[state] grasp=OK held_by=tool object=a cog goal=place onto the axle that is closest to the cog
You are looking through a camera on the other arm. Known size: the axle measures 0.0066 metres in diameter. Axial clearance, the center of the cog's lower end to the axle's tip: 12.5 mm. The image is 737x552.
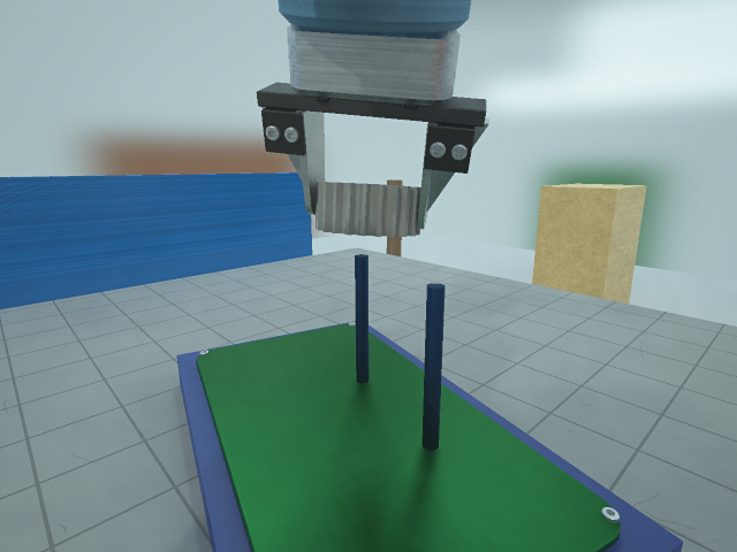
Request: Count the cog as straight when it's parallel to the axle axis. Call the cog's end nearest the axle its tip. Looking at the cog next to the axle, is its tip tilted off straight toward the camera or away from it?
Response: Its tip is tilted off toward the camera.
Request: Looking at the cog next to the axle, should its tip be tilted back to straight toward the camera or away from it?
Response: Its tip should be tilted back away from the camera.
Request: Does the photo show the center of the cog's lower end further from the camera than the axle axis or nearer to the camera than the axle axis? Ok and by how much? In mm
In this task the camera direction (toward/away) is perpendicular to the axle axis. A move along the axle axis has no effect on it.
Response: Unclear from this view: probably between 8 mm nearer and 4 mm further. I'd look again from closer, or from another side.
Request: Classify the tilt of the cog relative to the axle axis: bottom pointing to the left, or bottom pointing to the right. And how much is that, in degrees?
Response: left, 3°
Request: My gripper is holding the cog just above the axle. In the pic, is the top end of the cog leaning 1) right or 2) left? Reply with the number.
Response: 1
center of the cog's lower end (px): (367,231)
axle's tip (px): (361,255)
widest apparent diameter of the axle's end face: 14 px
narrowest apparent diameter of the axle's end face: 3 px
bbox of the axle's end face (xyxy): [354, 254, 368, 257]
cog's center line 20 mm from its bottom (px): (370,187)
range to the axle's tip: 20.4 cm
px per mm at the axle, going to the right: 2.1
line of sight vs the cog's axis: 85°
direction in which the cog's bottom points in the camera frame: [-0.05, 0.98, 0.17]
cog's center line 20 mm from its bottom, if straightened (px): (367,187)
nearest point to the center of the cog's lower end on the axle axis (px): (361,230)
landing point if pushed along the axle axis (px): (367,257)
